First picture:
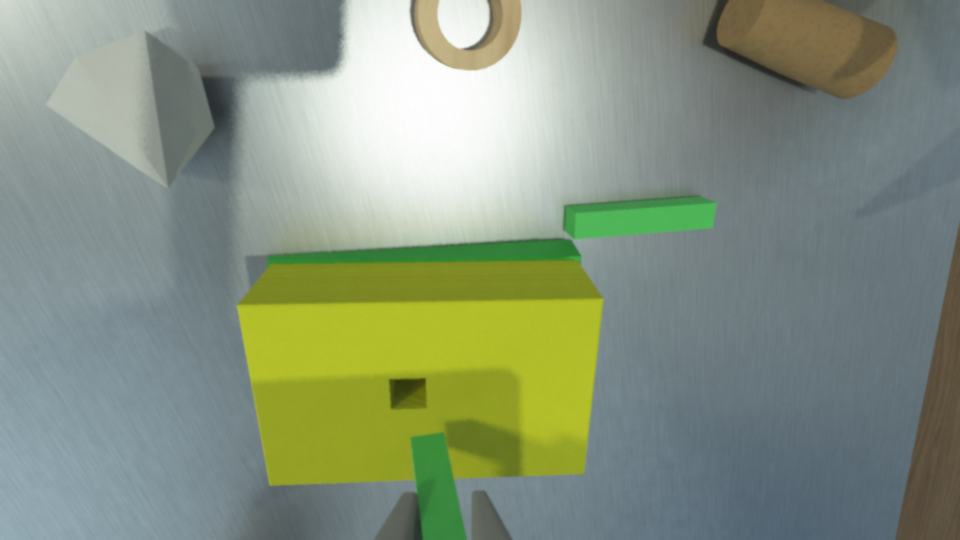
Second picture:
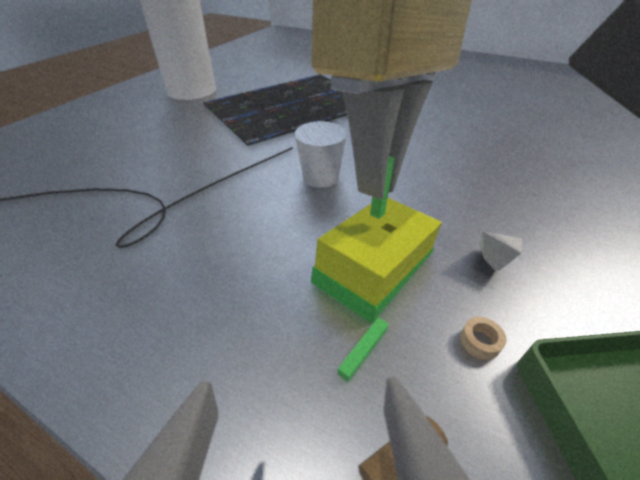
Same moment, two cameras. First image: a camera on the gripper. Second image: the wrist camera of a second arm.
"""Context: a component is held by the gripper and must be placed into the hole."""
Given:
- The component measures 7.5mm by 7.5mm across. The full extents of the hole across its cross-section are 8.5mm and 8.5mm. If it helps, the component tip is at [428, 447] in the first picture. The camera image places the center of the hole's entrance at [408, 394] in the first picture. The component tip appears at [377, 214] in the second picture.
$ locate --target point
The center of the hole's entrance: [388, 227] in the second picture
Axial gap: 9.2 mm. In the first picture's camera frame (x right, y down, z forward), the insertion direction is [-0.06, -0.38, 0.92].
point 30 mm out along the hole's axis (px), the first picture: [398, 490]
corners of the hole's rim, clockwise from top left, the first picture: [388, 379], [425, 378], [426, 408], [390, 409]
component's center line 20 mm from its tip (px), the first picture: [439, 518]
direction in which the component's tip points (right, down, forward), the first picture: [-0.20, -0.38, 0.90]
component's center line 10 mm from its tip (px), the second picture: [379, 202]
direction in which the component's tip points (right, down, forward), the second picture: [0.01, 0.72, 0.70]
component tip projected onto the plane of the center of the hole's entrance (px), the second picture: [375, 225]
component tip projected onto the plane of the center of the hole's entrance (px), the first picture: [429, 421]
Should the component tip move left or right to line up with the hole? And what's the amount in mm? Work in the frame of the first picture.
left, 5.4 mm
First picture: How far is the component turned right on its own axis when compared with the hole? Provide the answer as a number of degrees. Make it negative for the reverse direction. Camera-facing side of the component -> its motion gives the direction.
-2
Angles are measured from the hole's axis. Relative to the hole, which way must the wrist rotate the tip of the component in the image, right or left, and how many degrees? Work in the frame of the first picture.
Right, 8 degrees
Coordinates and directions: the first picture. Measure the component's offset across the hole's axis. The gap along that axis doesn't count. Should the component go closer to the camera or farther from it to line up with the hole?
Closer
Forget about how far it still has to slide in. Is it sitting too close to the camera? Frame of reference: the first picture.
No
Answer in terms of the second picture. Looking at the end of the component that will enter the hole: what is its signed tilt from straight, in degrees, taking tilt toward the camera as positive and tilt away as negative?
-7°
